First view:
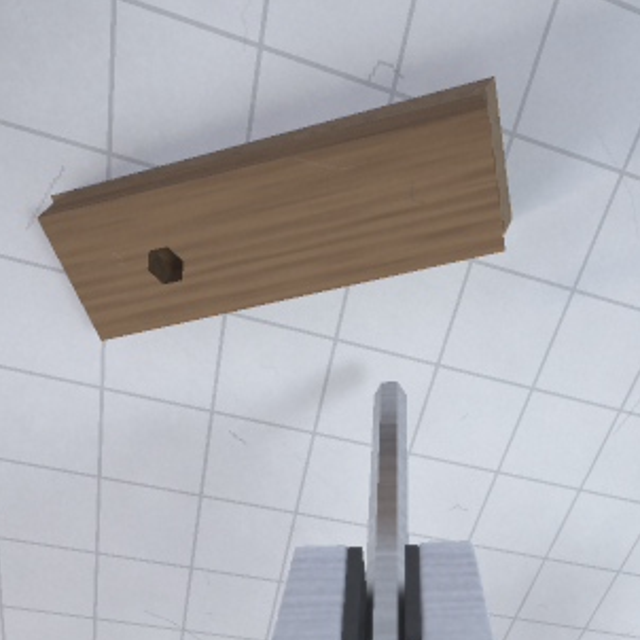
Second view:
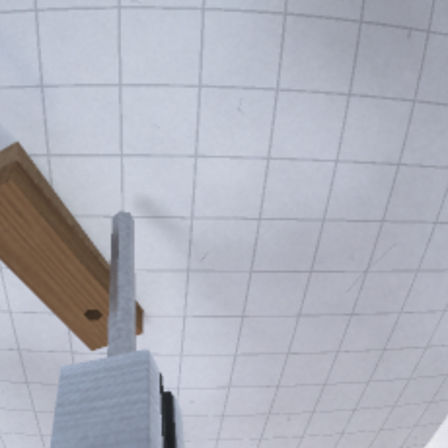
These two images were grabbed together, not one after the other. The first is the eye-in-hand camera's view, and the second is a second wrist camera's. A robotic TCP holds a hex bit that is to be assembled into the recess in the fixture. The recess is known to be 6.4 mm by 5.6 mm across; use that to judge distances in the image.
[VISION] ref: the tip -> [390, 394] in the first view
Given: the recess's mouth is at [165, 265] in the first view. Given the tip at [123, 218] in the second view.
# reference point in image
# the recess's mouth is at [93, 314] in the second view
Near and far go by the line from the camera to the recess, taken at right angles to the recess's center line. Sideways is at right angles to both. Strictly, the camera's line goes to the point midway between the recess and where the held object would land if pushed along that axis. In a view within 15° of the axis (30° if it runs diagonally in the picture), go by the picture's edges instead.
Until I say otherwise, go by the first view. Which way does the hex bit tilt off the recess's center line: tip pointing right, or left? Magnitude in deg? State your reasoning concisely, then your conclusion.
Tip at [390, 394]
50 mm back along its center line: [387, 569]
If it were straight, that would be at [387, 569]
The difference has a component of 0.0 px right
At about 7.03 px/mm, that's 0.0 / 7.03 = 0.0 mm
Its back end leans asin(0.0 / 50) = 0° that way
Final answer: 0 deg
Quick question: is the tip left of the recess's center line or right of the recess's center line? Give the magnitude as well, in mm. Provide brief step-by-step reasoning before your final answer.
Tip at [390, 394], recess at [165, 265]
Gap along the axis ≈ 2.0 mm
Pushed straight in, it lands at [390, 388]
Its miss has a component of 247.2 px right
Scale that way ≈ 5.87 px/mm
Offset = 247.2 / 5.87 = 42.1 mm
Final answer: Right, 42.1 mm
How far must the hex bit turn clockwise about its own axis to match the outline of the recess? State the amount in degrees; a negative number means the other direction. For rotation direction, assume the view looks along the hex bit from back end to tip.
-10
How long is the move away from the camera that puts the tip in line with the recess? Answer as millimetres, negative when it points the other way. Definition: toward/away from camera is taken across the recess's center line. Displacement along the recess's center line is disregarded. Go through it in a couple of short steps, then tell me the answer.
The first view: tip at [390, 394], recess at [165, 265]
The second view: tip at [123, 218], recess at [93, 314]
Let g be the gap along the axis, d the offset away from the first view's camera, and s the offset to the right in the first view
s ≈ 42.1 mm
In the first view it looks -4.6 mm out along the axis: 0.42 g + 0.85 d - 0.31 s = -4.6
In the second view it looks -26.3 mm out along the axis: 0.76 g - 0.03 d - 0.65 s = -26.3
Solving: g = 1.8 mm, d = 9.1 mm
Final answer: -9.1
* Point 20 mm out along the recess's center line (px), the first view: [136, 316]
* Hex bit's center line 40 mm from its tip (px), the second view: [122, 334]
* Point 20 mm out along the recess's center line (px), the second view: [90, 364]
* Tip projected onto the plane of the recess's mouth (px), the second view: [123, 214]
